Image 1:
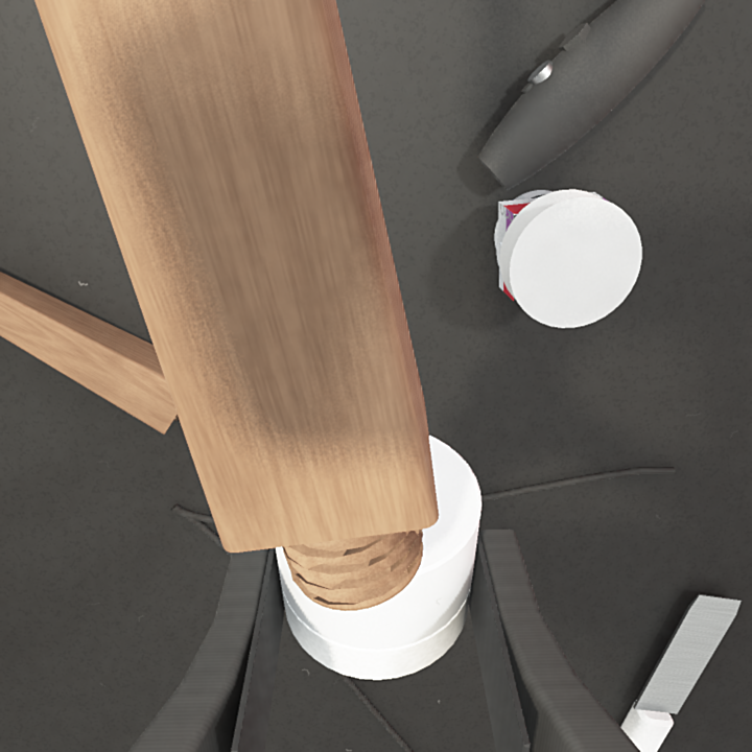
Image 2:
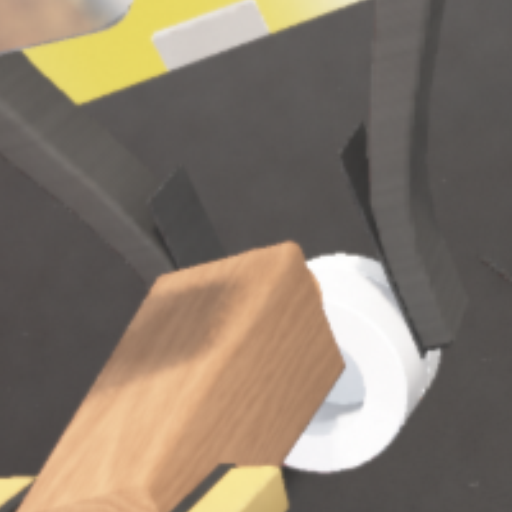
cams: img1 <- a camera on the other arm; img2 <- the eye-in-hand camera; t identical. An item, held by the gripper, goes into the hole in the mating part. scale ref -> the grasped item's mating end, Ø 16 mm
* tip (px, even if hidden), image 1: (358, 555)
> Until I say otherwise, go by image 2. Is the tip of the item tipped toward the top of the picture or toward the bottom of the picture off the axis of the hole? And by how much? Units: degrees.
0°
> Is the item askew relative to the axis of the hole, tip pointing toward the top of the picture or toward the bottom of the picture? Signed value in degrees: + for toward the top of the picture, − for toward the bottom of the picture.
0
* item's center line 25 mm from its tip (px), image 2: (238, 349)
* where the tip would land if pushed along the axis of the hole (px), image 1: (359, 592)
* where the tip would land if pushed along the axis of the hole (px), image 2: (286, 284)
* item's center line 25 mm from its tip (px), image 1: (310, 383)
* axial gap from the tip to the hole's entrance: 7.0 mm
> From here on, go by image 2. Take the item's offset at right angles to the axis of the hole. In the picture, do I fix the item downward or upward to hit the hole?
Fix it downward in the picture.
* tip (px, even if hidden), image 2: (270, 297)
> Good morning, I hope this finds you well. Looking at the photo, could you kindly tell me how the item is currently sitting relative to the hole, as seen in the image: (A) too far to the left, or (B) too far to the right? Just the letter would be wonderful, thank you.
A
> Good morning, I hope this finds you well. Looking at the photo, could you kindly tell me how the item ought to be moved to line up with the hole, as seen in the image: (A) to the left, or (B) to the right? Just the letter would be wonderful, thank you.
B
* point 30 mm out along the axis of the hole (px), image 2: (244, 460)
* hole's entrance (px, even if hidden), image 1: (375, 491)
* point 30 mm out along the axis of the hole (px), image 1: (372, 310)
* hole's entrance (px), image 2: (311, 386)
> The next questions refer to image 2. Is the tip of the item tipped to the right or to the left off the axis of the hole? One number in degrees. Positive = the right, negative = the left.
-9
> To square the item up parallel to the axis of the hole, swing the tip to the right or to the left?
right
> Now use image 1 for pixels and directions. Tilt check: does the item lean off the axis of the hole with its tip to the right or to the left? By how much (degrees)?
9° right
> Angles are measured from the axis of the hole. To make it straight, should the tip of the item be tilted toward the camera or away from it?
The tip should be tilted 2° away from the camera.
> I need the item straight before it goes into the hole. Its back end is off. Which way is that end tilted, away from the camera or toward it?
Away from the camera.
